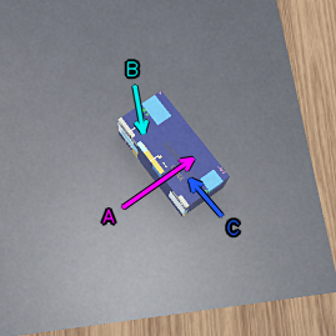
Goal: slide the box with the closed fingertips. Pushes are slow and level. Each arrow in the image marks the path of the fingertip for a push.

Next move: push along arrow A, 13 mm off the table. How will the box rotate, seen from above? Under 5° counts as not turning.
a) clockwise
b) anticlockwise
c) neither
b

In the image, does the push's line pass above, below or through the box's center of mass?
Below it

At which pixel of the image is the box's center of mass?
(171, 154)

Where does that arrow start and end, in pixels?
From (123, 206) to (192, 159)
